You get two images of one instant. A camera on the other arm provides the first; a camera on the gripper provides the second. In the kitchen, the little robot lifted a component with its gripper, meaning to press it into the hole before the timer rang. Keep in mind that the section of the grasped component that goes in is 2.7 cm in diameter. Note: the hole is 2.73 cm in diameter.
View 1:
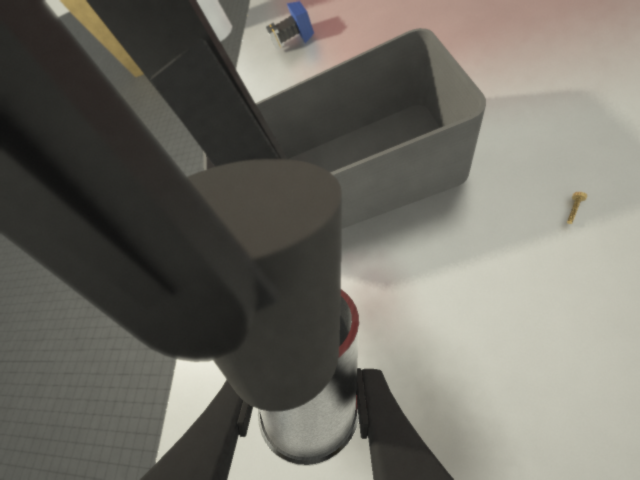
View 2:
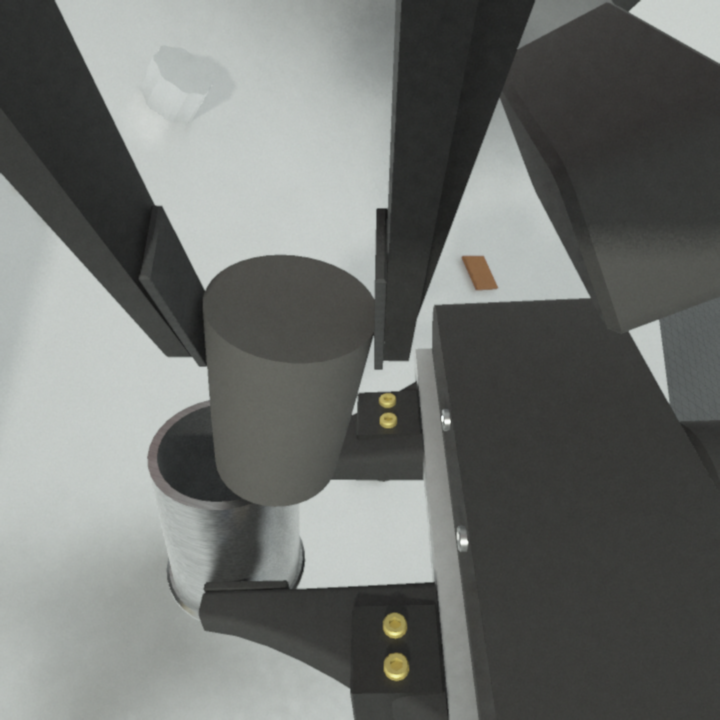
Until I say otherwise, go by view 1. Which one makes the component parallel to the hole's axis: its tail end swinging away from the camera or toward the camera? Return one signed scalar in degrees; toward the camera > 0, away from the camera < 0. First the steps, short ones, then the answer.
If it were straight, the component would be seen about 37° from end-on
It's seen about 33° from end-on
Its tail end leans 37 - 33 = 4° toward the camera, so its leading end points away from the camera
=> -4
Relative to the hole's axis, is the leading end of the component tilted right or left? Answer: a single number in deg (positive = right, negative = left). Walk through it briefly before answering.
Leading end at (284, 351)
30 mm back along its center line: (255, 249)
If it were straight, that would be at (265, 239)
The difference has a component of 10.3 px left
At about 6.15 px/mm, that's 10.3 / 6.15 = 1.7 mm
Its tail end leans asin(1.7 / 30) = 3° that way, so its leading end points right
=> 3
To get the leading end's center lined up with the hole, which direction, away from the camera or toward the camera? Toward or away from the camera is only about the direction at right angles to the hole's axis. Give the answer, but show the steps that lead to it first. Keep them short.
View 1: leading end at (284, 351), hole at (299, 317)
View 2: leading end at (276, 455), hole at (224, 448)
Let g be the gap along the axis, d the offset away from view 1's camera, and s the offset to the right in view 1
s ≈ -4.7 mm
In view 1 it looks -6.9 mm out along the axis: 0.68 g + 0.73 d + 0.03 s = -6.9
In view 2 it looks 10.2 mm across the axis (right is positive): -1.0 d + 0.04 s = 10.2
Solving: g = 1.2 mm, d = -10.4 mm
=> away
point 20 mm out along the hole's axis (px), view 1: (292, 255)
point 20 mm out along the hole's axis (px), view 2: (216, 377)
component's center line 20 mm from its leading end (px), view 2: (283, 387)
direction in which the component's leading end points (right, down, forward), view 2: [-0.15, 0.73, 0.67]
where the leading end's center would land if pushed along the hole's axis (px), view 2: (277, 460)
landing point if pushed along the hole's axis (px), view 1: (284, 355)
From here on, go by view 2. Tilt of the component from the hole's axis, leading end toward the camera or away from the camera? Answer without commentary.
away
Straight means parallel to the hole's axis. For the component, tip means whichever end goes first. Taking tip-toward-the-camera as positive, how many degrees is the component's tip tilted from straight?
-3 degrees
